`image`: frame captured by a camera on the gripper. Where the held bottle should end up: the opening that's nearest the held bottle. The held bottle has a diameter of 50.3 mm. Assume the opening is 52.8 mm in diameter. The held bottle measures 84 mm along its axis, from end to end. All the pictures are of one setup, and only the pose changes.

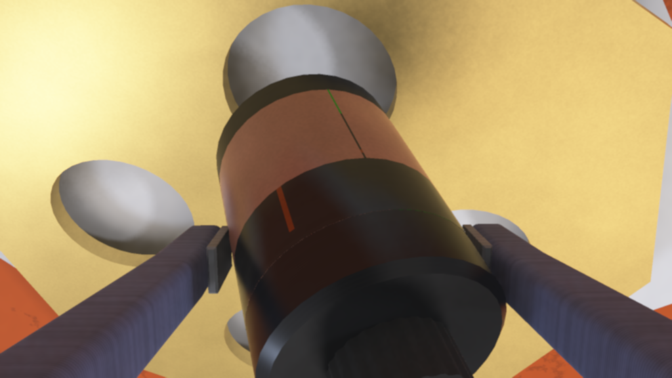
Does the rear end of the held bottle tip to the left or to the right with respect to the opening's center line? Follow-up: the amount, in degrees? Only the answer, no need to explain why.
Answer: right, 18°
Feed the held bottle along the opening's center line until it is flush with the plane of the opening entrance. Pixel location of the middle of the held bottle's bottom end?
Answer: (310, 118)
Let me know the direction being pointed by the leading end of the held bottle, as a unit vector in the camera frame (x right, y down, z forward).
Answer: [-0.27, -0.60, 0.75]

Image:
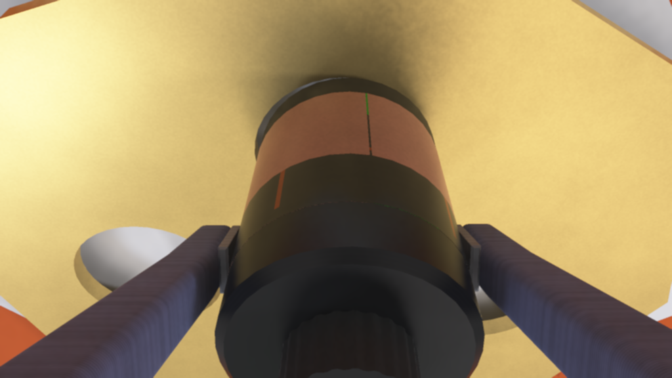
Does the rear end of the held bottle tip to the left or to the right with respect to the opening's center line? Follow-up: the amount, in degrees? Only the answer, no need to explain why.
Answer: left, 1°
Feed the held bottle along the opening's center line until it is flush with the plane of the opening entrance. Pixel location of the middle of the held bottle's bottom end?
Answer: (347, 149)
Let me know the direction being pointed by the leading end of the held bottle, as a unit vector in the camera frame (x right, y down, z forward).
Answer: [0.01, -0.57, 0.82]

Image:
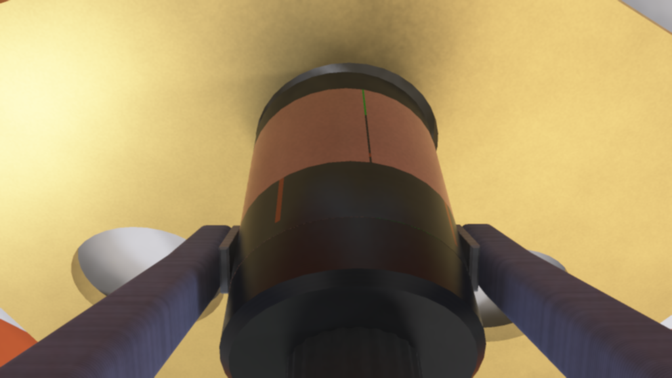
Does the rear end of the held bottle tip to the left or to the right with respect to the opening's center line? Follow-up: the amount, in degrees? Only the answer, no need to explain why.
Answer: 0°
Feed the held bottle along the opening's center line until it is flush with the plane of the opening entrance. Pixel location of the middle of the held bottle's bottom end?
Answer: (343, 146)
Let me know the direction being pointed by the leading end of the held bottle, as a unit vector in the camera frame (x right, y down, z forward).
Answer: [-0.02, -0.63, 0.77]

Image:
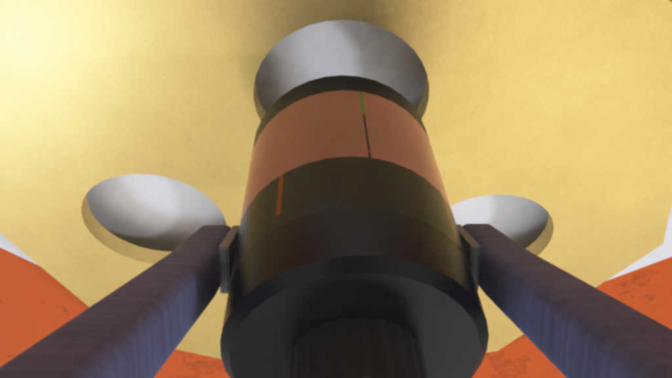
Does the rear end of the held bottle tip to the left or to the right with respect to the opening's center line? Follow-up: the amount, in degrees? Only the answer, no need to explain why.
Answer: right, 1°
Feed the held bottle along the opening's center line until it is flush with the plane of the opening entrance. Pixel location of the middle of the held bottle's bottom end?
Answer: (339, 117)
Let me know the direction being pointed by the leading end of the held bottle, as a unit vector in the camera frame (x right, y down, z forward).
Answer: [-0.03, -0.60, 0.80]

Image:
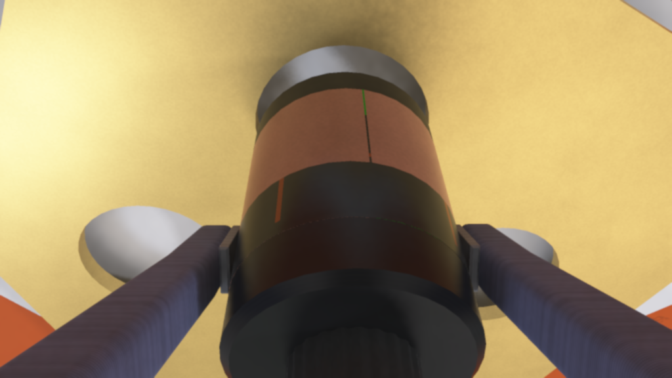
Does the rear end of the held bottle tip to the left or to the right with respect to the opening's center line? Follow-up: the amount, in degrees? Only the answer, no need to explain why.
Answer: 0°
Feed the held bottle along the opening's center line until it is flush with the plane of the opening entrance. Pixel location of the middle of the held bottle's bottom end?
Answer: (342, 126)
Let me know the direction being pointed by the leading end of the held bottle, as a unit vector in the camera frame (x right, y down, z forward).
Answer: [-0.02, -0.63, 0.77]

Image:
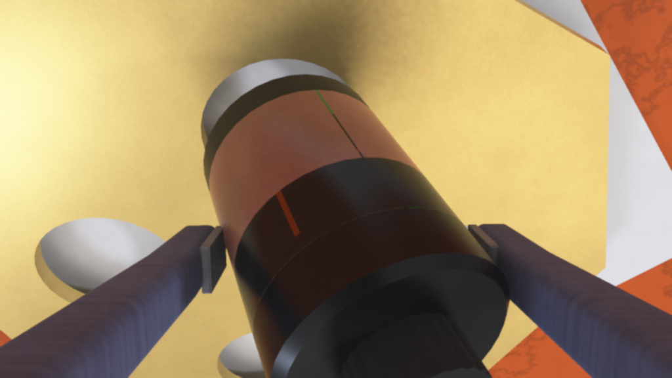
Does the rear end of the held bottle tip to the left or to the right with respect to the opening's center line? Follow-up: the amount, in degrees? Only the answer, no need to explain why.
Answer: right, 16°
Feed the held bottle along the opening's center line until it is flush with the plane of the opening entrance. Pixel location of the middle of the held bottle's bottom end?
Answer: (290, 116)
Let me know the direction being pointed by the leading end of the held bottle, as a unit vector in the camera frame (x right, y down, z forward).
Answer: [-0.35, -0.59, 0.72]

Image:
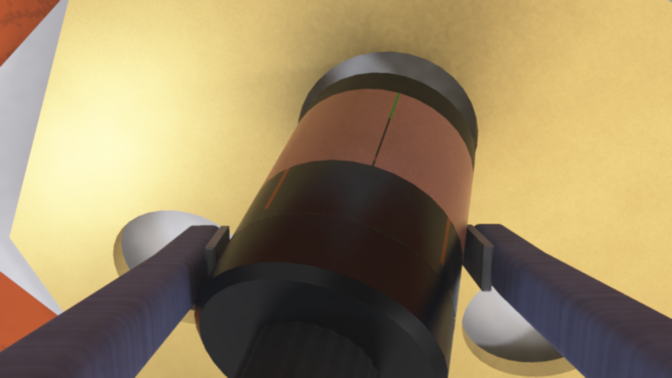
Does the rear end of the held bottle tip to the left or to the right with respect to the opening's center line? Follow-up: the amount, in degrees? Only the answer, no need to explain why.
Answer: left, 8°
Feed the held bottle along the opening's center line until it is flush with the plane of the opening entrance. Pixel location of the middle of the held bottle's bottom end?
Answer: (386, 141)
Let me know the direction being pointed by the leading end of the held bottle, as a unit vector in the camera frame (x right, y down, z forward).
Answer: [0.26, -0.62, 0.74]

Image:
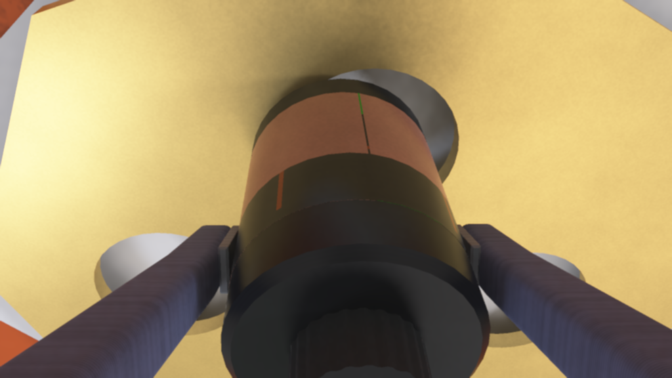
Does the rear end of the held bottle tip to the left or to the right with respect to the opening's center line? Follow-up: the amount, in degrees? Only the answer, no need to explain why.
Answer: right, 1°
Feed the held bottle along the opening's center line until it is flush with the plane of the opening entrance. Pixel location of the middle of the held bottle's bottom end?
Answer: (339, 151)
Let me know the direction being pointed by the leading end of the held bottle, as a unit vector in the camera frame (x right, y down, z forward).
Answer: [-0.04, -0.56, 0.83]
